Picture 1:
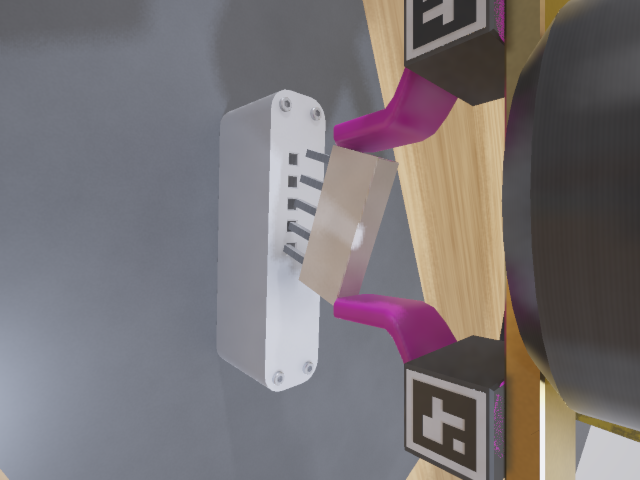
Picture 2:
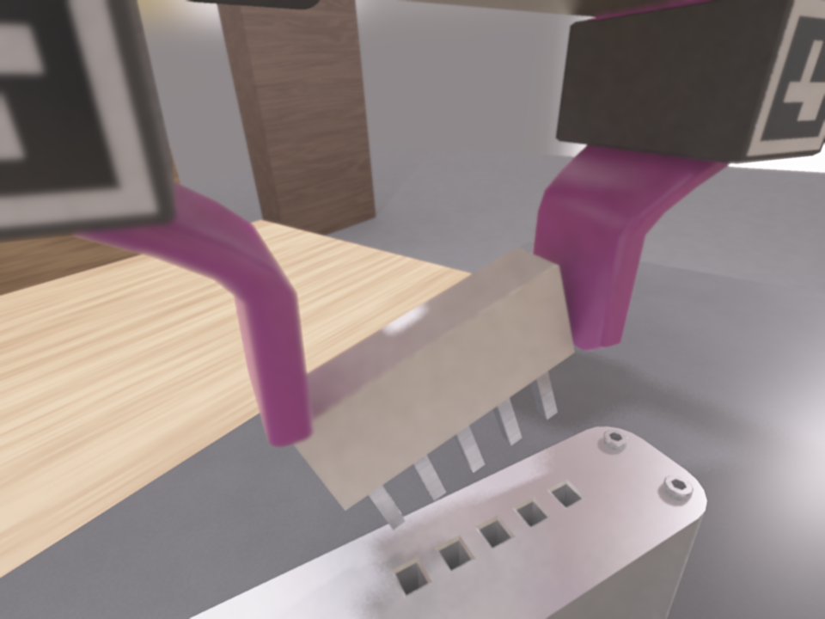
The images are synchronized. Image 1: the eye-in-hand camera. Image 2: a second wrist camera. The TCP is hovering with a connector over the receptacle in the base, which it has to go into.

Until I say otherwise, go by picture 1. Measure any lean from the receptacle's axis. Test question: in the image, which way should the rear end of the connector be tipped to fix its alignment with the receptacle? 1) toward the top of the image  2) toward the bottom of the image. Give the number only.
1
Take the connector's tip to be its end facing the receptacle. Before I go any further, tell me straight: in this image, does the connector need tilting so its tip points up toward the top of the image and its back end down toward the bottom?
No
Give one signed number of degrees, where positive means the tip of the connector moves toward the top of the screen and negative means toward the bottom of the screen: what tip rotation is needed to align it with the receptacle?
-18
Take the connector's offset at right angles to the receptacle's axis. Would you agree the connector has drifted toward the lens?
Yes
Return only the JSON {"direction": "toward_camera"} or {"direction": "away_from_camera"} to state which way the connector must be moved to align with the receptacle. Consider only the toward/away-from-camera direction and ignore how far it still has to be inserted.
{"direction": "away_from_camera"}
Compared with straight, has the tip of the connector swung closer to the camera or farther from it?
farther
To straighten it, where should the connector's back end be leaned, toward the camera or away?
It should be leaned away from the camera.
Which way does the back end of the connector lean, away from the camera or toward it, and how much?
Toward the camera, 2 degrees.
